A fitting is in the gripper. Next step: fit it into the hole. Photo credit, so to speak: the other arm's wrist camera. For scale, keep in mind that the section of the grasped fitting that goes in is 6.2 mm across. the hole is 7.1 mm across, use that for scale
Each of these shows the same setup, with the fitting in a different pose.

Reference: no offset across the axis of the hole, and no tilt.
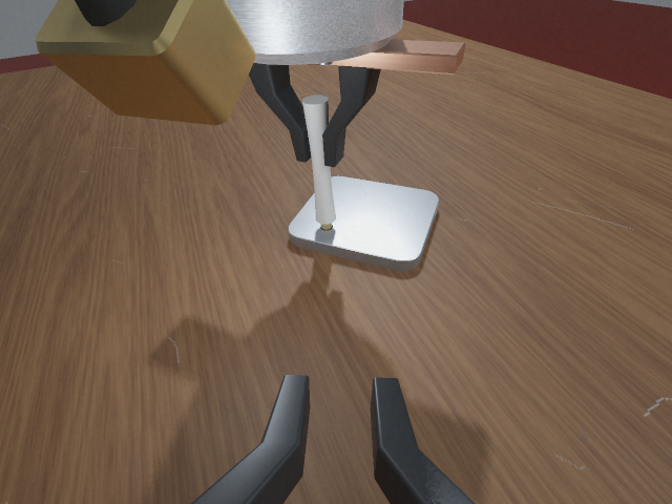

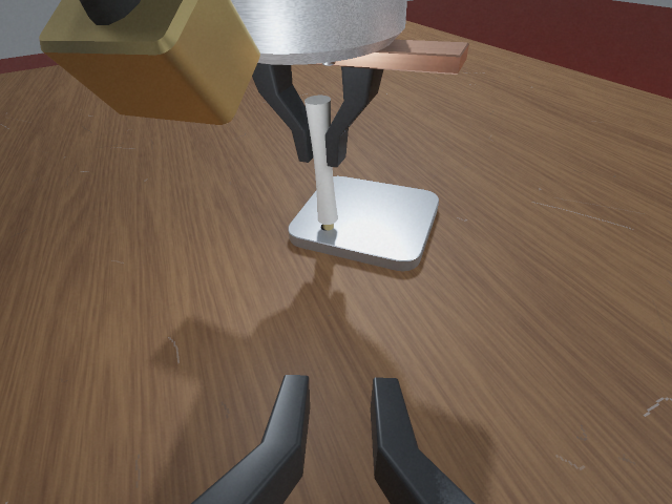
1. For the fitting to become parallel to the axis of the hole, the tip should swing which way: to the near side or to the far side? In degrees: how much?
Far side, 0.1°
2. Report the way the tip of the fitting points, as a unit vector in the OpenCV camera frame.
[0.05, 0.74, 0.67]

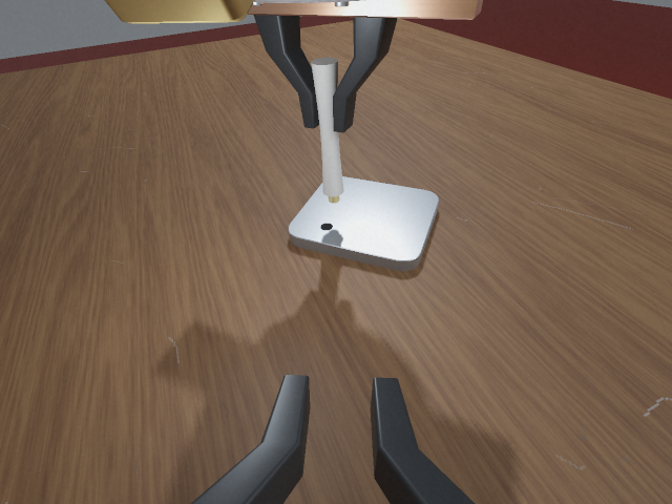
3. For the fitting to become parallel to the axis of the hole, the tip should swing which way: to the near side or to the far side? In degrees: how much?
0.0°
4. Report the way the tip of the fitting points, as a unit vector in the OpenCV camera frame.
[0.05, 0.74, 0.67]
